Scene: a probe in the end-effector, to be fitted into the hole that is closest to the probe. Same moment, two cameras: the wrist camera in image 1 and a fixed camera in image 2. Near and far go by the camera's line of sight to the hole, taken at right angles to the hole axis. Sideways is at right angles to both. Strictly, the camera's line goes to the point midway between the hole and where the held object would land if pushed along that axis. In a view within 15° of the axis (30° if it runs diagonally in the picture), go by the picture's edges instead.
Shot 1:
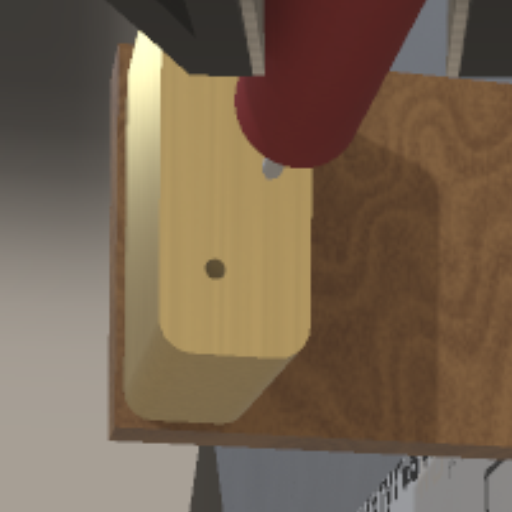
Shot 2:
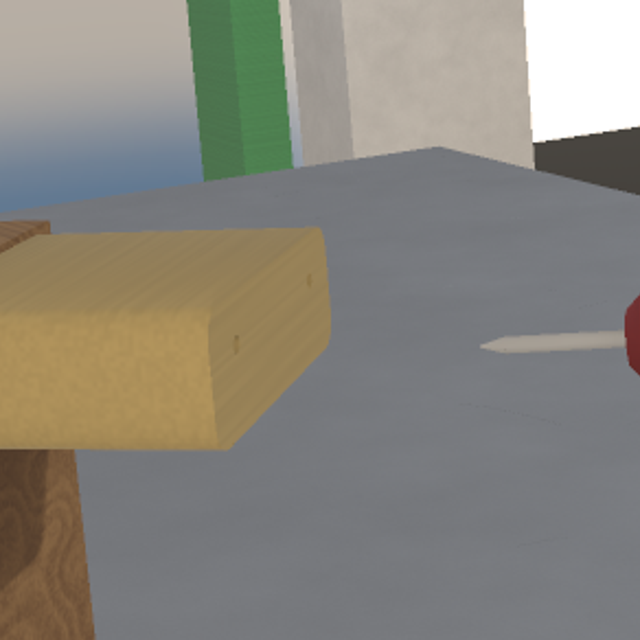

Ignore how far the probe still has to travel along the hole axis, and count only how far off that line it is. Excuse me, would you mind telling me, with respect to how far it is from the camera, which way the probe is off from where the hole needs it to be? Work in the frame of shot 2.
Too far from the camera

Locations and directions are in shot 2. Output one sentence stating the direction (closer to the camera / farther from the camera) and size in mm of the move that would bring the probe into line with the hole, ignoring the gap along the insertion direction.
Move it 0.9 mm closer to the camera.

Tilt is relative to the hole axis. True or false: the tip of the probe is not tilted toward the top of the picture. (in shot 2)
True

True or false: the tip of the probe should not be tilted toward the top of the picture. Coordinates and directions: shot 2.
False
